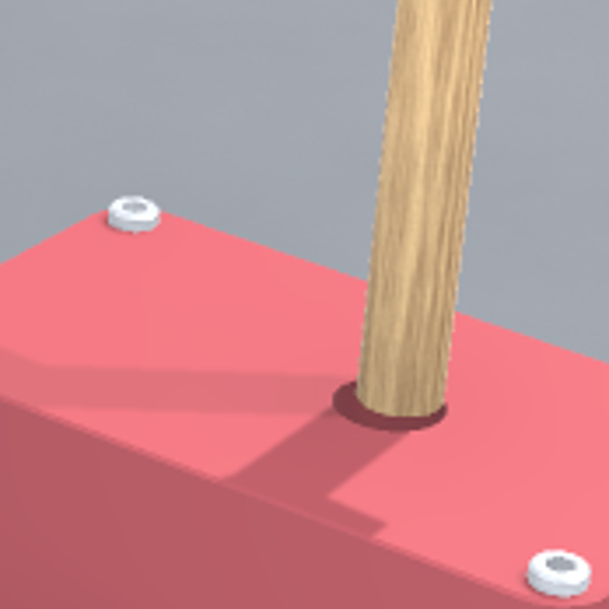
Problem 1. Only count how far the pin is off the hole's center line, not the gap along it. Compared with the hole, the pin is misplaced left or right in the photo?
Right
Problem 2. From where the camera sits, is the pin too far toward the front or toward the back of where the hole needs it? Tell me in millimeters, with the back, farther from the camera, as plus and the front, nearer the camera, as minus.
+2.0 mm
